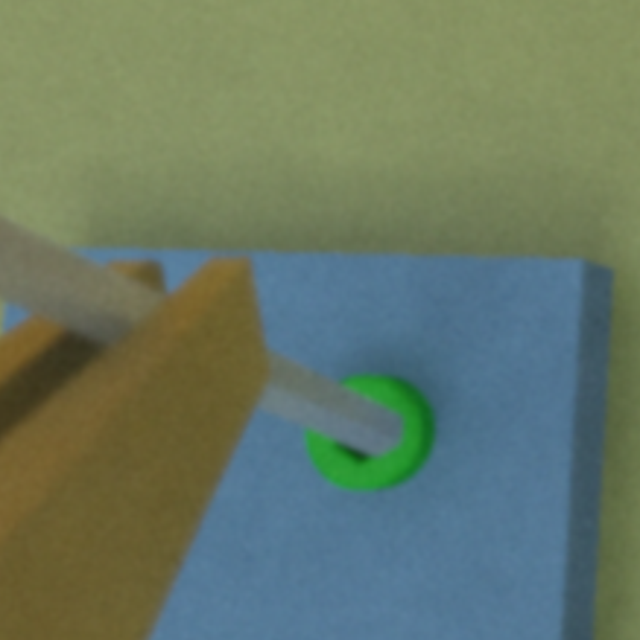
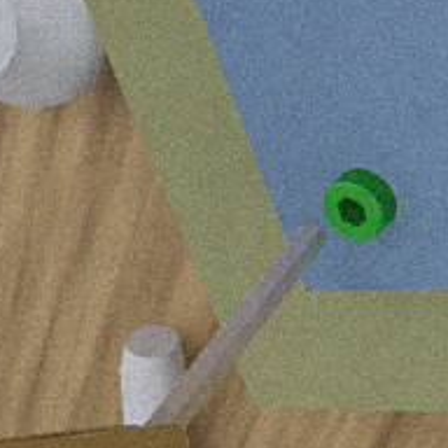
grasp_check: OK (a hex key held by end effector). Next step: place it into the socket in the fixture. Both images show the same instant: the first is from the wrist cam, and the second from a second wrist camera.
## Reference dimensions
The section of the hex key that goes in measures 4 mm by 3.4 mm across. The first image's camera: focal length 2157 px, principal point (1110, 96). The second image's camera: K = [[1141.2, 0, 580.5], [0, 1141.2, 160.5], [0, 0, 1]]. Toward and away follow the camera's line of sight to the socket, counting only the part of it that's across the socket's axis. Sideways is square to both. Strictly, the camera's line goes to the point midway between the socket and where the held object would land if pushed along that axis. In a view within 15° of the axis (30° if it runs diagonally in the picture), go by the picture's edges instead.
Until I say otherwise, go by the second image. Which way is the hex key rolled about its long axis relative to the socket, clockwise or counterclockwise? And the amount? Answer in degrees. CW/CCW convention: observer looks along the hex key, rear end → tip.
3° counterclockwise
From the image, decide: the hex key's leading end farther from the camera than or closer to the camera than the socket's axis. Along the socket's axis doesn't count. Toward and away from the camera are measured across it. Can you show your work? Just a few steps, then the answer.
The second image: tip at (315, 232), socket at (351, 213)
The first image: tip at (380, 431), socket at (361, 432)
Let g be the gap along the axis, d the offset away from the second image's camera, and s the offset downward in the second image
s ≈ -1.4 mm
In the second image it looks 4.7 mm out along the axis: 0.69 g + 0.73 d = 4.7
In the first image it looks -1.3 mm out along the axis: 0.32 g - 0.82 d + 0.48 s = -1.3
Solving: g = 4.2 mm, d = 2.4 mm
Final answer: Farther
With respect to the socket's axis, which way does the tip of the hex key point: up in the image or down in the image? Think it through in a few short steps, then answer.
Tip at (315, 232)
30 mm back along its center line: (178, 408)
If it were straight, that would be at (162, 376)
The difference has a component of 34.2 px down in the image
At about 9.64 px/mm, that's 34.2 / 9.64 = 3.5 mm
Its rear end leans asin(3.5 / 30) = 7° that way, so its tip points up in the image
Final answer: Up
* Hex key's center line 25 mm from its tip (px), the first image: (258, 375)
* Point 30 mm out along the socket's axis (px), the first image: (199, 434)
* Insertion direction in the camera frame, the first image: [-0.01, 0.15, 0.99]
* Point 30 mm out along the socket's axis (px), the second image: (208, 350)
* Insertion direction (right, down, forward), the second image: [0.33, -0.45, 0.83]
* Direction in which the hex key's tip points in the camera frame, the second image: [0.30, -0.57, 0.76]
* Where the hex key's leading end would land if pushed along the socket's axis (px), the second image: (333, 215)
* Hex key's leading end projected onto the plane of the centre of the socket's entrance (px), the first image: (398, 431)
